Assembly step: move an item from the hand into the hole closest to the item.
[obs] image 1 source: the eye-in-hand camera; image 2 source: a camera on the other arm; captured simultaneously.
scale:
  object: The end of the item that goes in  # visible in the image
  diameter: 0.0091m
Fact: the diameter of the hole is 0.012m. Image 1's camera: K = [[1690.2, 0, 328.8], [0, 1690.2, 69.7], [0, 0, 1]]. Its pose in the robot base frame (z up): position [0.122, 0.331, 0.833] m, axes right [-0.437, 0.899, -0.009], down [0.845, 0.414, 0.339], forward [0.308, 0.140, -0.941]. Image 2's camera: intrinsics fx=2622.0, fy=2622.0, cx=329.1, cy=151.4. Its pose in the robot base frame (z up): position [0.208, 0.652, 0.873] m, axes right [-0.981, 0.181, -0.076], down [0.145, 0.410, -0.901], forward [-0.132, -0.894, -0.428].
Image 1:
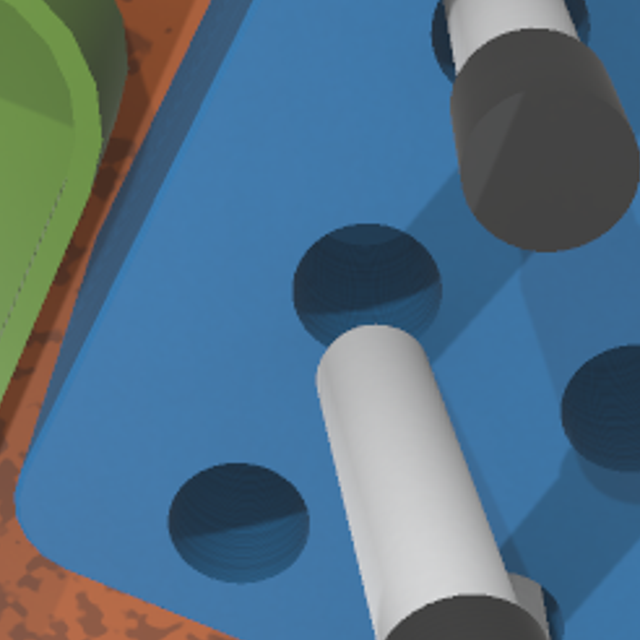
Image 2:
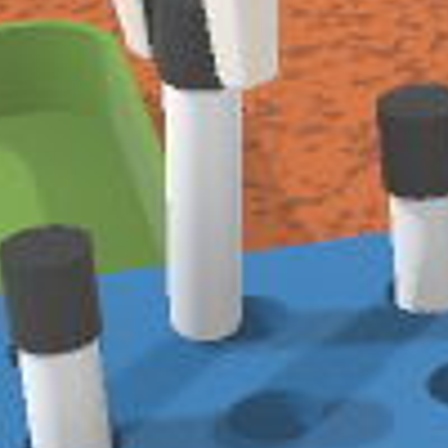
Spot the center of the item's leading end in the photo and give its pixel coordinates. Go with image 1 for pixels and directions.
(371, 370)

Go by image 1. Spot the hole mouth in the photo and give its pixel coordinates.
(367, 291)

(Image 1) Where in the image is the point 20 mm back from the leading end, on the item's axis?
(414, 513)

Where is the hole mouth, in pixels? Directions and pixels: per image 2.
(245, 318)

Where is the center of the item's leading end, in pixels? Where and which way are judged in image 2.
(206, 321)

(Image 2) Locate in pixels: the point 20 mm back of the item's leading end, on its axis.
(204, 187)

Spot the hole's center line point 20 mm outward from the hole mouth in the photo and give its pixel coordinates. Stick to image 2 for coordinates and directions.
(230, 178)

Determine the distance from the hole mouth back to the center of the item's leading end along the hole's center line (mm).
2.1

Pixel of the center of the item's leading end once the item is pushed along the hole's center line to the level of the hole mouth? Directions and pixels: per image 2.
(207, 336)

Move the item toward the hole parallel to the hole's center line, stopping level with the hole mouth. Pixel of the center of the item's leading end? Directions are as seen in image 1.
(370, 357)

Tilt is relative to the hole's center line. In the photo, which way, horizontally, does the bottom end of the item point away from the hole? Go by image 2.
Left

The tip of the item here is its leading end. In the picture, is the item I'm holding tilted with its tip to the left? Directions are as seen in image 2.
Yes

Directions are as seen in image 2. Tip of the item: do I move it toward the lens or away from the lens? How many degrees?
Toward the lens, 6°

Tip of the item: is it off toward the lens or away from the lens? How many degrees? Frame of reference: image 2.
Away from the lens, 6°

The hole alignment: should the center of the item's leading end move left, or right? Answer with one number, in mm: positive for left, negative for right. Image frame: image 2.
-4.9

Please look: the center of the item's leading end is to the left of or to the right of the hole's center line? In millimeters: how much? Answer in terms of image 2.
4.9 mm left

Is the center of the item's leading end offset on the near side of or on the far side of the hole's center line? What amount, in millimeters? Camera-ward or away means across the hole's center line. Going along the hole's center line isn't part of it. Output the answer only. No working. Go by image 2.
3.4 mm to the near side

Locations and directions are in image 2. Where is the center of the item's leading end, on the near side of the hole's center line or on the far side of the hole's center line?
near side

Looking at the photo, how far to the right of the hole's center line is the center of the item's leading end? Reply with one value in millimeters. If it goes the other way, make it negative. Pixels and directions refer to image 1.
0.2
